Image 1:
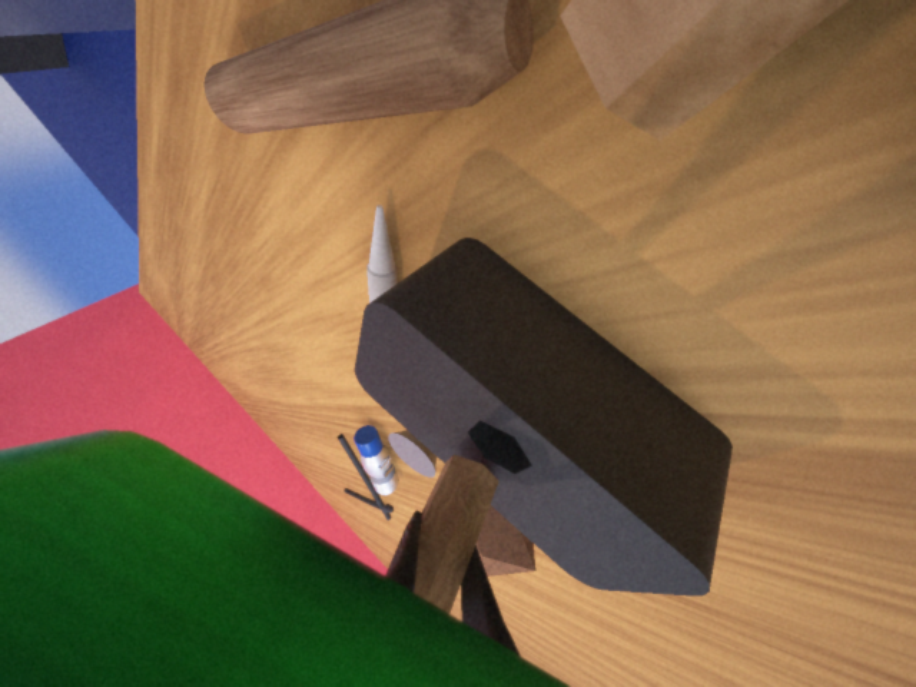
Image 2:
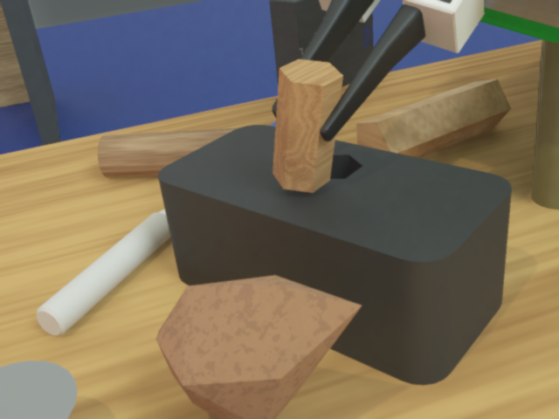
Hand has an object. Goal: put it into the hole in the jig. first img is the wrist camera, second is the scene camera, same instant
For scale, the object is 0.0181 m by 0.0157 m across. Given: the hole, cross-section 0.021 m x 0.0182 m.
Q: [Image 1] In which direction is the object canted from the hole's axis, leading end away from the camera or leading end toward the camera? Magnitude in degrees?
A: Toward, 2°
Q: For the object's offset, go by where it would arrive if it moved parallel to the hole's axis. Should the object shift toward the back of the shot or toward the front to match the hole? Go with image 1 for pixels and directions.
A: Toward the front
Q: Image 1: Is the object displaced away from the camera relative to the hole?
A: Yes
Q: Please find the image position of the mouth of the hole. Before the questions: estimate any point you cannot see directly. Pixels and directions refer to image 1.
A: (498, 448)
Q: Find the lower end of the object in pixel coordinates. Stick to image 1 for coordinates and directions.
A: (471, 471)
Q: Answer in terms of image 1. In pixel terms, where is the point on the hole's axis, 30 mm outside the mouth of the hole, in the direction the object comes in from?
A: (431, 545)
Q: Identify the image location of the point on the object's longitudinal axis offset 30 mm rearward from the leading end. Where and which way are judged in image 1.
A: (426, 575)
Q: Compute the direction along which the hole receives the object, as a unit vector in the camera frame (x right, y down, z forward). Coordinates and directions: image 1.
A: [0.57, -0.57, 0.59]
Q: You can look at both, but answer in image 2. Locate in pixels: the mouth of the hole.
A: (331, 166)
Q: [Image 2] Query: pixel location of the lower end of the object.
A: (301, 176)
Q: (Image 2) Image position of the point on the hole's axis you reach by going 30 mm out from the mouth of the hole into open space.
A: (325, 79)
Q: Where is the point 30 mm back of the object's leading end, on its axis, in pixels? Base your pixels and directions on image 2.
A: (309, 89)
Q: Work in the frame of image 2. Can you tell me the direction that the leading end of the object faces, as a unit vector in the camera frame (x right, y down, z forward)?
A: [-0.06, 0.81, 0.59]
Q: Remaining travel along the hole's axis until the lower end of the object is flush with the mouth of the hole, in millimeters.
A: 3.5 mm
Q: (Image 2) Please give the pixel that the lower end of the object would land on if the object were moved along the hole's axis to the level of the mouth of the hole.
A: (302, 186)
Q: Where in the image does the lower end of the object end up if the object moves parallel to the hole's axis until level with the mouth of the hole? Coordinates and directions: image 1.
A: (477, 462)
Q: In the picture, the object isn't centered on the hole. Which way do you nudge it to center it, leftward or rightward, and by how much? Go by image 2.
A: Rightward, 10.0 mm
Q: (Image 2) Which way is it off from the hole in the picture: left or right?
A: Left
